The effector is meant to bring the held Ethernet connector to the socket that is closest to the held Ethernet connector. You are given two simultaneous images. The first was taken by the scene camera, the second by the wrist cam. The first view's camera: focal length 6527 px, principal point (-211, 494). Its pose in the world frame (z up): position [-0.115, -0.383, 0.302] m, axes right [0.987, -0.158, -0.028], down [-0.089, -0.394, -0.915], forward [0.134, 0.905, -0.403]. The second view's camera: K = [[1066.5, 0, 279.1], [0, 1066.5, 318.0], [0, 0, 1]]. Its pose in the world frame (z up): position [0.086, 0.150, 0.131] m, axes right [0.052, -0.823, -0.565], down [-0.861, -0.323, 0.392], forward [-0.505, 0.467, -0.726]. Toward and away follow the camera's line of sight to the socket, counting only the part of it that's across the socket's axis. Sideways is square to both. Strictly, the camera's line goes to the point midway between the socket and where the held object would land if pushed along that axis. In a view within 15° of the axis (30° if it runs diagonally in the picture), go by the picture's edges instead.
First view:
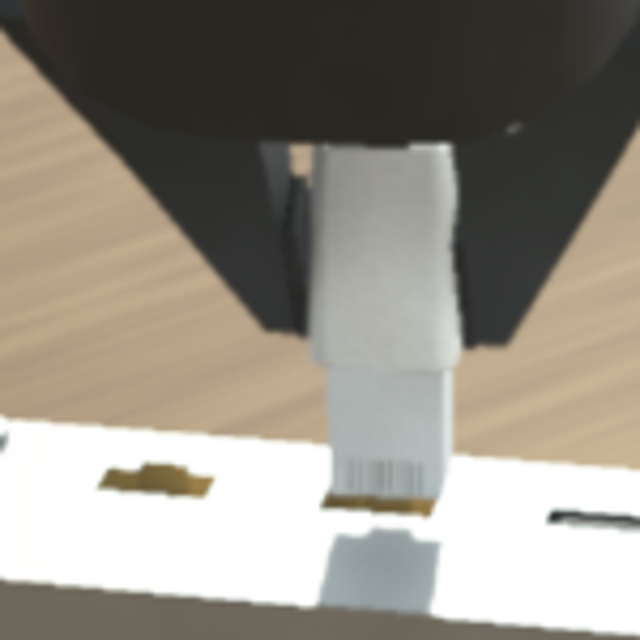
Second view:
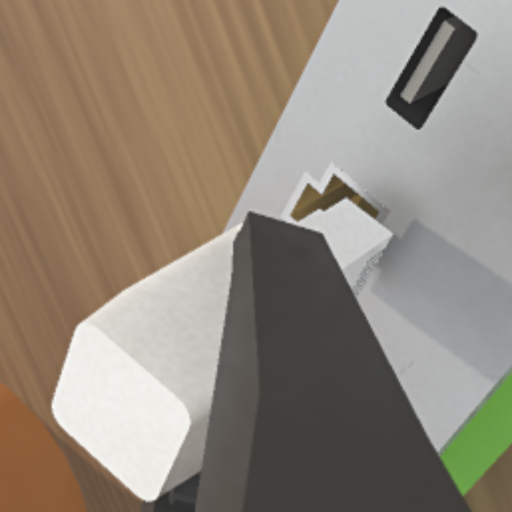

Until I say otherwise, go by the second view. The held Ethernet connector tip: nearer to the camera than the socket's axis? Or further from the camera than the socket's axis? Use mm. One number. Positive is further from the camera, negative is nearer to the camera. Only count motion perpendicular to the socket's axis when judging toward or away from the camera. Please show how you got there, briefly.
The second view: tip at (350, 253), socket at (334, 229)
The first view: tip at (390, 484), socket at (379, 502)
Let g be the gap along the axis, d the offset away from the second view's camera, and s the offset downward in the second view
s ≈ 3.2 mm
In the second view it looks -0.1 mm out along the axis: 0.62 g + 0.78 d - 0.02 s = -0.1
In the first view it looks 1.8 mm out along the axis: 0.91 g + 0.21 d - 0.35 s = 1.8
Solving: g = 3.9 mm, d = -3.2 mm
Answer: -3.2

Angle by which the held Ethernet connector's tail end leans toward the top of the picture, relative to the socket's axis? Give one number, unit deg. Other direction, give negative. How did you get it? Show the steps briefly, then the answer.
Tip at (350, 253)
30 mm back along its center line: (180, 370)
If it were straight, that would be at (180, 367)
The difference has a component of 2.7 px toward the bottom of the picture
At about 10.92 px/mm, that's 2.7 / 10.92 = 0.2 mm
Its tail end leans asin(0.2 / 30) = 0° that way
Answer: 0

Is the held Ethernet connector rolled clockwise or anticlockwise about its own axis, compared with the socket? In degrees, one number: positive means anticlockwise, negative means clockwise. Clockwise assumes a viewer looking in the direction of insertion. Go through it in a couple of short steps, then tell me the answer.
Across its tip, its midline runs from (320, 230) to (380, 277)
Matched to the socket, that would run from (321, 228) to (379, 278)
So it's rolled about 3° anticlockwise
Answer: 3

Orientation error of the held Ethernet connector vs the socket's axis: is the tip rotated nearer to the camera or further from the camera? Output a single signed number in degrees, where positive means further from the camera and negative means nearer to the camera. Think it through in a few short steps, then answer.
If it were straight, the held Ethernet connector would be seen about 38° from end-on
It's seen about 39° from end-on
Its tail end leans 39 - 38 = 1° further from the camera, so its tip points nearer to the camera
Answer: -1

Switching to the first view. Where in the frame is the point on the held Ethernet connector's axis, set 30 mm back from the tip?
(388, 205)

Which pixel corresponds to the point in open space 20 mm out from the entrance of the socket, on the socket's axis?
(381, 319)

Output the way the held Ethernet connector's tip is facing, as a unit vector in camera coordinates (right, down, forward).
[0.04, 0.91, 0.40]

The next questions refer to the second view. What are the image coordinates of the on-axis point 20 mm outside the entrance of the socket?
(231, 294)

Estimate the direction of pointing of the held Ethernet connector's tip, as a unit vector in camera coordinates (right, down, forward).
[0.57, -0.40, 0.72]

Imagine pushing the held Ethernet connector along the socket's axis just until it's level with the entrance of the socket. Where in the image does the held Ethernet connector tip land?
(367, 241)

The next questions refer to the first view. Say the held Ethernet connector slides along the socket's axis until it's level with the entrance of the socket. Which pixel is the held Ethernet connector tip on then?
(389, 519)
